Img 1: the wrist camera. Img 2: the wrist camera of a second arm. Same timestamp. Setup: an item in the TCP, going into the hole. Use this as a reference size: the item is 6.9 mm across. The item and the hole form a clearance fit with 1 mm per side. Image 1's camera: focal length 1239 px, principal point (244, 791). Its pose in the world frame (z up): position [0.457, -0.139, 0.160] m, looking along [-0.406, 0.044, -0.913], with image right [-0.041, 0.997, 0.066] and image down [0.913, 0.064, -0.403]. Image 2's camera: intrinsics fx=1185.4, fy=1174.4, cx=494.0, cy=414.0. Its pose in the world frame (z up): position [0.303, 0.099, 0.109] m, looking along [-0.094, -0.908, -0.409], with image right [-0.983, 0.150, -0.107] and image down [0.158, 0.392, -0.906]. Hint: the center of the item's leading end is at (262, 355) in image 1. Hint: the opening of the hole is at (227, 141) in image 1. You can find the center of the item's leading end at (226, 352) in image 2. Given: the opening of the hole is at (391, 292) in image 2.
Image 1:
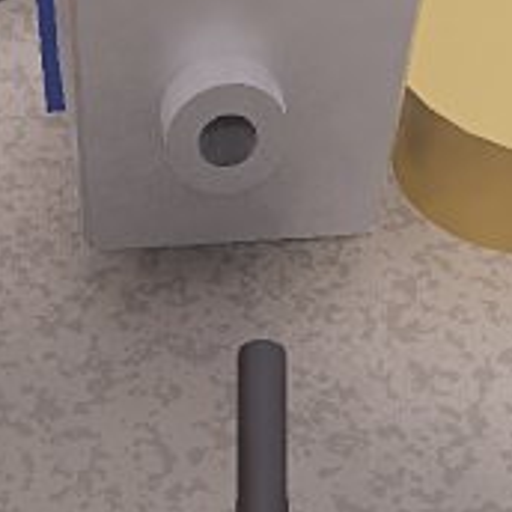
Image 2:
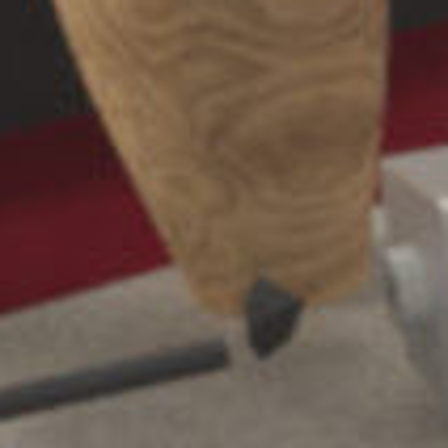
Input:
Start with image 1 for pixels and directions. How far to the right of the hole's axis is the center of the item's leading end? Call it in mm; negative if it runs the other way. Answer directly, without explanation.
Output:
-1

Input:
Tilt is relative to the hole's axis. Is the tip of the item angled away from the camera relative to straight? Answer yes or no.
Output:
no

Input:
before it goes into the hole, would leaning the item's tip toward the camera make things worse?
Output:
yes

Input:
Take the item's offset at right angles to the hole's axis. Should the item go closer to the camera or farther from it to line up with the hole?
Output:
Closer

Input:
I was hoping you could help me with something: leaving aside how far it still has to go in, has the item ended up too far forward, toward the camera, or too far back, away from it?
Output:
back

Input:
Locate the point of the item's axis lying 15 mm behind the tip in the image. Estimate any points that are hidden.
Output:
(262, 447)

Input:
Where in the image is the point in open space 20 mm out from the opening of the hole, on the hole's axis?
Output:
(249, 241)

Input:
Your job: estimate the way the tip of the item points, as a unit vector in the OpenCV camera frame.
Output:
[0.01, -0.94, 0.34]

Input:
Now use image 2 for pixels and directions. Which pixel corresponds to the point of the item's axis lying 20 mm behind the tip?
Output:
(128, 374)

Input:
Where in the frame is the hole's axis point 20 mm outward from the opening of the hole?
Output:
(297, 312)

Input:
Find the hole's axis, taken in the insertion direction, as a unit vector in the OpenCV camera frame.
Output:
[0.93, -0.23, 0.27]

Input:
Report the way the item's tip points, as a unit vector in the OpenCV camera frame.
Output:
[0.97, -0.24, 0.10]

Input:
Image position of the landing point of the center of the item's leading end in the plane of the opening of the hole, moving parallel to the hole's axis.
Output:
(394, 315)

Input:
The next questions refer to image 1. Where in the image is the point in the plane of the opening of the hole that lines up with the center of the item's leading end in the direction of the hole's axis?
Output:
(224, 172)

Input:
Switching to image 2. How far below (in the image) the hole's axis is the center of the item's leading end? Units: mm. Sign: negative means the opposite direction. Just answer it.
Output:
5

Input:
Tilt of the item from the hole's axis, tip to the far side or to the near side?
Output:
near side
